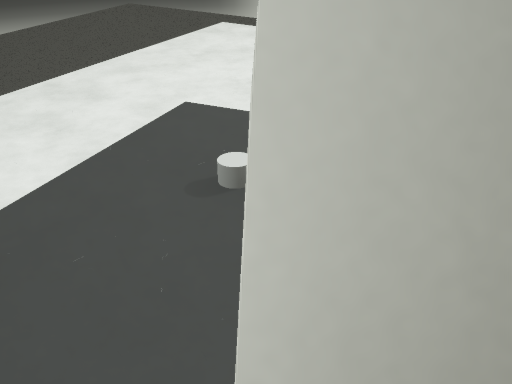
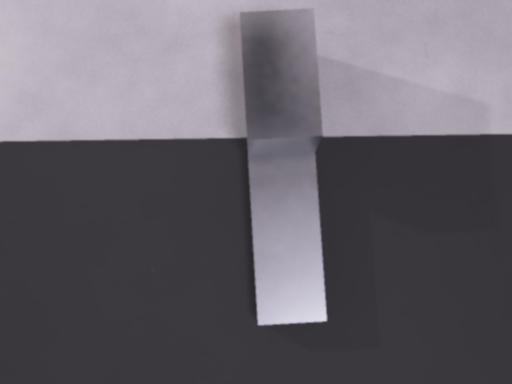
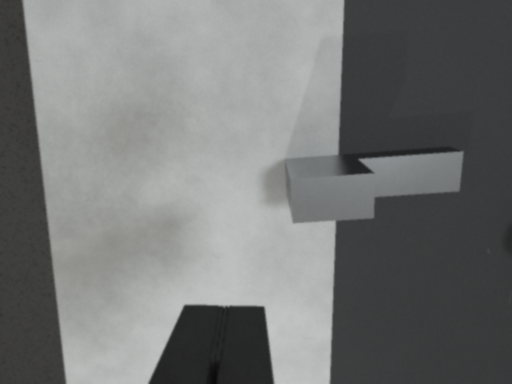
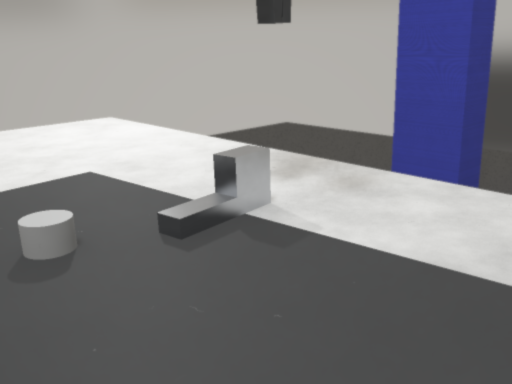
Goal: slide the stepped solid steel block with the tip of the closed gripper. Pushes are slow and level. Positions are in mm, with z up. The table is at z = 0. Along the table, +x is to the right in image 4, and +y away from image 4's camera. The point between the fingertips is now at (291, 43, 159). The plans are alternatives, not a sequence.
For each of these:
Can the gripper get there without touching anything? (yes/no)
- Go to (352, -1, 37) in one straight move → yes
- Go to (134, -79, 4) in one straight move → no
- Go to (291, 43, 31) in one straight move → yes
